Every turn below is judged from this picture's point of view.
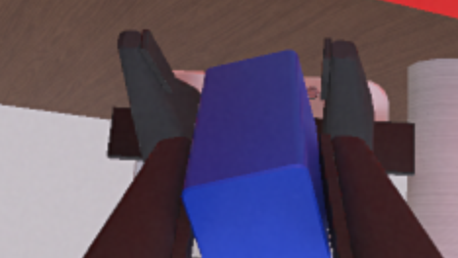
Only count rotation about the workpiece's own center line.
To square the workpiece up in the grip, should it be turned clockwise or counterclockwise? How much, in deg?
14 deg clockwise
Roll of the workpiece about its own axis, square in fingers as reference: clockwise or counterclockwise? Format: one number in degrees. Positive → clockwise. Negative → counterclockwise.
-14
